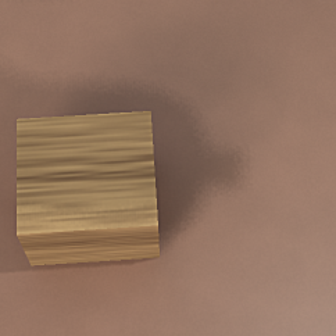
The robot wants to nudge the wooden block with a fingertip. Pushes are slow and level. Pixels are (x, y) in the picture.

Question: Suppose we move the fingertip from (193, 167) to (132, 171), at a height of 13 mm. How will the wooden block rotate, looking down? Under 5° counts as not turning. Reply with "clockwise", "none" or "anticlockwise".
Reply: anticlockwise
